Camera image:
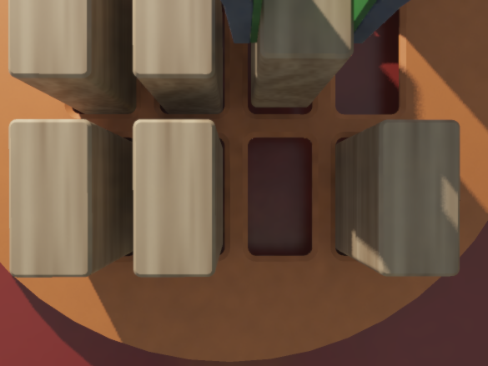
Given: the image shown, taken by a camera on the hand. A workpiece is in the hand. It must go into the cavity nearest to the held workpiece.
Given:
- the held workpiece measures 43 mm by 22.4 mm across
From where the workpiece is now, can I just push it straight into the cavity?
Yes. It's lined up and straight, so slide it straight in.
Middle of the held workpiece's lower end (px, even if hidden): [280, 50]
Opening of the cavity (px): [280, 53]
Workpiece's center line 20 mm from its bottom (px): [286, 31]
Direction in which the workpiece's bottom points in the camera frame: [-0.02, -0.01, 1.00]
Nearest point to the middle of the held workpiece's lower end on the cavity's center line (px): [280, 52]
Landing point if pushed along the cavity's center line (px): [280, 51]
